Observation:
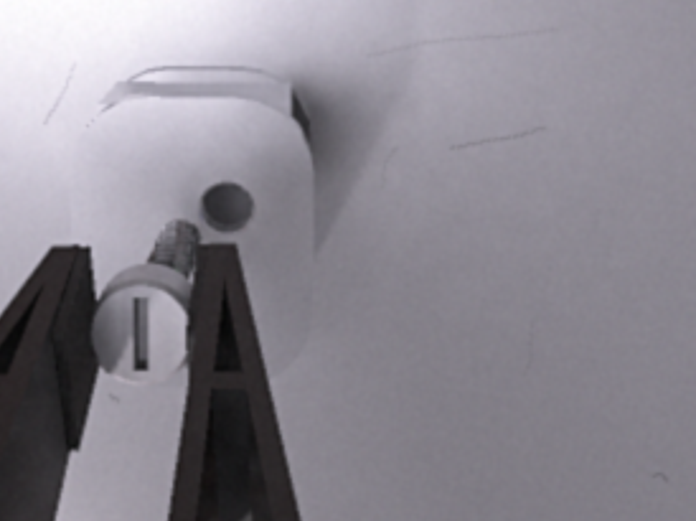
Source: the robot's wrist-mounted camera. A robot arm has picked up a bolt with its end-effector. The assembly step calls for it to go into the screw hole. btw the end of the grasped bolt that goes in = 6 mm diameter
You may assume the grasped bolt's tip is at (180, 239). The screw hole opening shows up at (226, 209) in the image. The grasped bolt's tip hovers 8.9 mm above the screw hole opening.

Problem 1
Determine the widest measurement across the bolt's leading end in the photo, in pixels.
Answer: 42 px

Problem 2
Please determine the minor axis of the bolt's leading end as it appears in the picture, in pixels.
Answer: 41 px

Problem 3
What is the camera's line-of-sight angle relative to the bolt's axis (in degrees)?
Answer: 17°

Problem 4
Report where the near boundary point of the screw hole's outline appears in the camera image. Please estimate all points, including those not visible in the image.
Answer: (232, 185)

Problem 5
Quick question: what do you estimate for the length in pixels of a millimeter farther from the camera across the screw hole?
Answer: 6.6

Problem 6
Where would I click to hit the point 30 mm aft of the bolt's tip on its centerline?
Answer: (149, 314)

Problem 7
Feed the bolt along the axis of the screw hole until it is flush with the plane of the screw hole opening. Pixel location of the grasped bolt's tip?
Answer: (187, 218)

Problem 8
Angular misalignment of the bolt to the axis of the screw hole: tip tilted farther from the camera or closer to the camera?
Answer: farther

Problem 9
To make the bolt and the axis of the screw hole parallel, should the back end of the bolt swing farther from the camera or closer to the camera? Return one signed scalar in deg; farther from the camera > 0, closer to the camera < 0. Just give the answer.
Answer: 4

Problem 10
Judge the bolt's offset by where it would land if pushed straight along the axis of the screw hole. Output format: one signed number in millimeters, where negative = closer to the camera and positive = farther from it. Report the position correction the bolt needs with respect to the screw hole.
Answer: -2.7

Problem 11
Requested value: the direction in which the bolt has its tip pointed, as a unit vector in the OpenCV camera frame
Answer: [0.00, -0.07, 1.00]

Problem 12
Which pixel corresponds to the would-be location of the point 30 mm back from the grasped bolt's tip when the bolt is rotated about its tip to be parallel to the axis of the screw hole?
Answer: (151, 333)
